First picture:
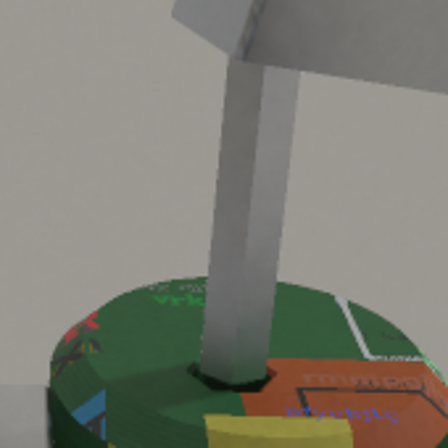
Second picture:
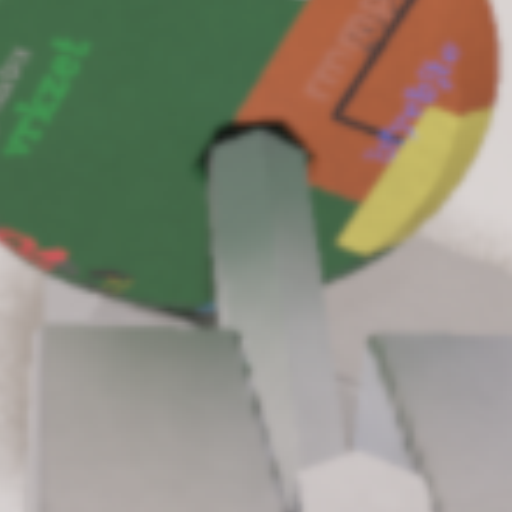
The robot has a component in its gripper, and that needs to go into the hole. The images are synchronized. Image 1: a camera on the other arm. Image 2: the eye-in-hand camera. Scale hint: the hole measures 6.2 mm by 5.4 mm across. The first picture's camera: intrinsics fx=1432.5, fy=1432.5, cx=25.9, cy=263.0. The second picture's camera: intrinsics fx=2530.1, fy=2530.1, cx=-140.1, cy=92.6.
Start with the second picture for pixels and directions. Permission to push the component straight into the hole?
Not yet. Roll the component 21.3° clockwise, as seen from its rear end. Then push it straight in.
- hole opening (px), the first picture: (231, 371)
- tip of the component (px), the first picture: (231, 369)
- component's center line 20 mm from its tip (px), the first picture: (258, 118)
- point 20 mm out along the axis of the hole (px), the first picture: (258, 120)
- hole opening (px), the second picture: (254, 166)
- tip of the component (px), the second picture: (254, 167)
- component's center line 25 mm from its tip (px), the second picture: (291, 491)
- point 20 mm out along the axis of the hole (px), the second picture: (283, 415)
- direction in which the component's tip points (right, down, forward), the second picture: [0.06, -0.57, 0.82]
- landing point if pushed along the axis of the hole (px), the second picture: (254, 165)
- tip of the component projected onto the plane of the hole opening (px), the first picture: (231, 371)
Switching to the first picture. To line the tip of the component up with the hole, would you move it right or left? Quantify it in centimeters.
0.00 cm
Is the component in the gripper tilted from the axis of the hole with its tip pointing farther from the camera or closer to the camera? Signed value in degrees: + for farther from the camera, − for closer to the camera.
0.0
